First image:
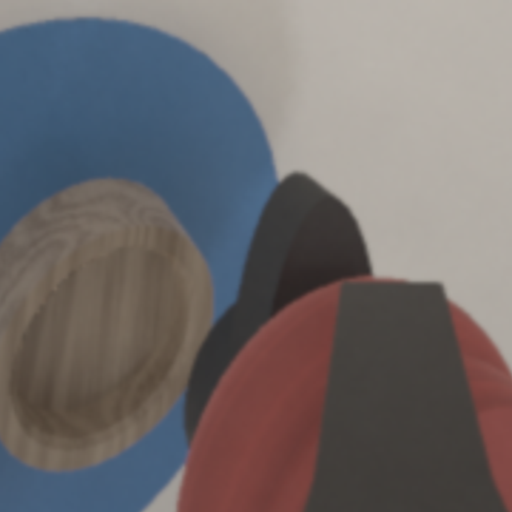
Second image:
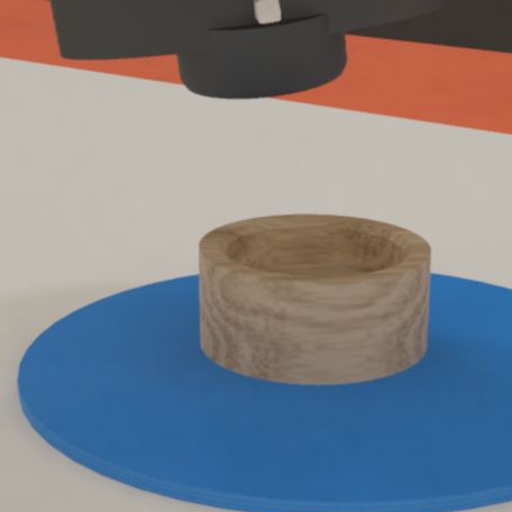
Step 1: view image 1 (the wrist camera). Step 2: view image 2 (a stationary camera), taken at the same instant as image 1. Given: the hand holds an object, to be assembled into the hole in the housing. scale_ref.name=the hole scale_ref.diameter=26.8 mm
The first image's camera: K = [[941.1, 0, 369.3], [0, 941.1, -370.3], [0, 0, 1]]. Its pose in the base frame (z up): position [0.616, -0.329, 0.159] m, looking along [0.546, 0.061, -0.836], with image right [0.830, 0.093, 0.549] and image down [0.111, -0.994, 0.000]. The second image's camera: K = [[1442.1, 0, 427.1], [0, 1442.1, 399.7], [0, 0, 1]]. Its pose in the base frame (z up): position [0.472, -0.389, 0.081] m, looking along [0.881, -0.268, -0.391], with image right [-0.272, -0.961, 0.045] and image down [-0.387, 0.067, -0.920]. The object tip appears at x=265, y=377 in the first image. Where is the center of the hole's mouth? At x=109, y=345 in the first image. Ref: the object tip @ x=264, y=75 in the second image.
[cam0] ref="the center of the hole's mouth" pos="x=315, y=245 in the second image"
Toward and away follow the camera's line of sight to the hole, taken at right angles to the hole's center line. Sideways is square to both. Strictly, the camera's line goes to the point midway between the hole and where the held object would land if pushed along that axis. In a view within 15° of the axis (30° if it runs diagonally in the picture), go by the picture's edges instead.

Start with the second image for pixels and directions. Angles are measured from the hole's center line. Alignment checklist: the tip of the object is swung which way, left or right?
right
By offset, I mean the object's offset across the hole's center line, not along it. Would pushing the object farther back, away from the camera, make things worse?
Yes
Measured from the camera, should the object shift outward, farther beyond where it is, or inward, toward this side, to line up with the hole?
Inward
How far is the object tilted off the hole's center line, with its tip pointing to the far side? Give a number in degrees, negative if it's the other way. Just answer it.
5
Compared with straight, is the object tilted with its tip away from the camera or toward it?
It's tilted with its tip away from the camera.
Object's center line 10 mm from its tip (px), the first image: x=297, y=417
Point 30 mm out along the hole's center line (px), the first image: x=185, y=497
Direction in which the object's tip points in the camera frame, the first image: [-0.51, 0.14, 0.85]
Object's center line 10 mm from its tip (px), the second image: x=256, y=8
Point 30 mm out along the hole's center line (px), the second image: x=318, y=39
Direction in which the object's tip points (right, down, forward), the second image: [0.07, 0.88, 0.47]
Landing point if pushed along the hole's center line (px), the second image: x=264, y=219
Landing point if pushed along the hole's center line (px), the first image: x=202, y=285
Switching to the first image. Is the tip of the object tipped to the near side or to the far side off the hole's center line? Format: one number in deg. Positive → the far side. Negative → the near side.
8
